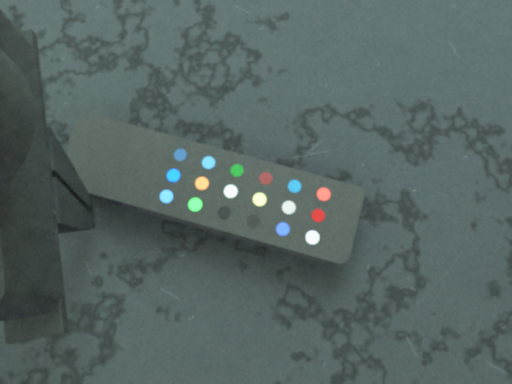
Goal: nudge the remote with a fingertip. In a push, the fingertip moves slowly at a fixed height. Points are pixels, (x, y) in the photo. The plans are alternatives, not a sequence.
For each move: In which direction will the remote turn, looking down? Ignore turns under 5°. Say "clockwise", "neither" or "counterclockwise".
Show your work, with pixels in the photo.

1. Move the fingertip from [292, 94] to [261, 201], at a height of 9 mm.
Center of mass: [210, 189]
Looking along the push, its line passes 29 mm left of the center of mass.
Pushing on the left turns it clockwise.
Answer: clockwise

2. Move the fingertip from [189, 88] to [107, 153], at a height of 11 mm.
Center of mass: [210, 189]
Looking along the push, its line passes 53 mm right of the center of mass.
Pushing on the right turns it counterclockwise.
Answer: counterclockwise

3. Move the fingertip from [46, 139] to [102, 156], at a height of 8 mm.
Center of mass: [210, 189]
The line of the push goes through the center of mass.
That leaves almost no lever to turn it.
Answer: neither

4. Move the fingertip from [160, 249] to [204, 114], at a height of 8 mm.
Center of mass: [210, 189]
Looking along the push, its line passes 16 mm left of the center of mass.
Pushing on the left turns it clockwise.
Answer: clockwise

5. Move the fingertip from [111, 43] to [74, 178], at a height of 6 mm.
Center of mass: [210, 189]
Looking along the push, its line passes 77 mm right of the center of mass.
Pushing on the right turns it counterclockwise.
Answer: counterclockwise

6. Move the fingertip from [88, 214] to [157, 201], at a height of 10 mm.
Center of mass: [210, 189]
Looking along the push, its line passes 1 mm right of the center of mass.
The fingertip meets that side 63° from head-on, so it slides along it, and the force ends up left of the center of mass.
That turns it clockwise.
Answer: clockwise

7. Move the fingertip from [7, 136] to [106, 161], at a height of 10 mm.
Center of mass: [210, 189]
The line of the push goes through the center of mass.
That leaves almost no lever to turn it.
Answer: neither

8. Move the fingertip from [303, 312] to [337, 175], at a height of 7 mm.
Center of mass: [210, 189]
Looking along the push, its line passes 66 mm right of the center of mass.
Pushing on the right turns it counterclockwise.
Answer: counterclockwise
